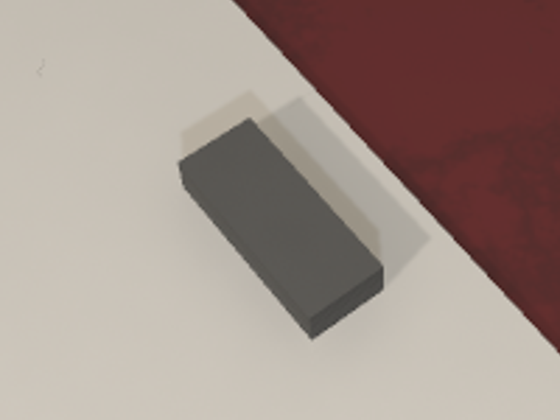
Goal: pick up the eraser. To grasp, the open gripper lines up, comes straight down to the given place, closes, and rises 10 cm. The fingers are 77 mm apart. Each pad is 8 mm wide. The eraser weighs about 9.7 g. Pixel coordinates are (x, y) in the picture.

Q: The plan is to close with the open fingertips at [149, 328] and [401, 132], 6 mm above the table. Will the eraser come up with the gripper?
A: Yes.
